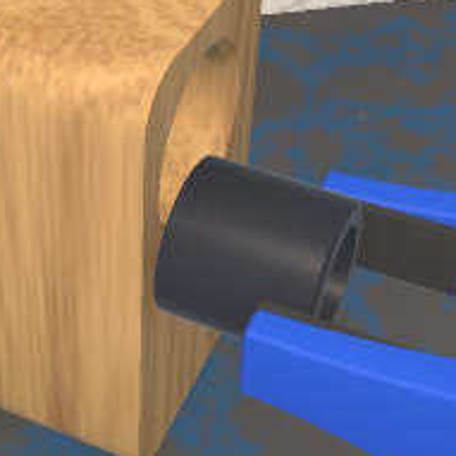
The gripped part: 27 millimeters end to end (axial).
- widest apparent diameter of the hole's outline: 185 px
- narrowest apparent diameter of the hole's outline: 52 px
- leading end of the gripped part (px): (189, 233)
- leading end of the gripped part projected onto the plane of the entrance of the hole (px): (179, 230)
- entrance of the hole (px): (201, 138)
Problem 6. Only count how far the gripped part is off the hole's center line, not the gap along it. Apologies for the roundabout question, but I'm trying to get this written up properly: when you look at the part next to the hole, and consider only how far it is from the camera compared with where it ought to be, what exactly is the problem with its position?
It's too far from the camera
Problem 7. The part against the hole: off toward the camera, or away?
away
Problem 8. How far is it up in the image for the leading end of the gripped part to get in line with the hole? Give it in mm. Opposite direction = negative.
17
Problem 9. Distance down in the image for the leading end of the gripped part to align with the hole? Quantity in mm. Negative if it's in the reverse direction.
-17
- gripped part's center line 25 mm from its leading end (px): (323, 277)
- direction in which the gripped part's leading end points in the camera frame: [-0.90, -0.26, 0.35]
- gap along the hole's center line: 2 mm
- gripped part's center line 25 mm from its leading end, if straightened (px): (324, 275)
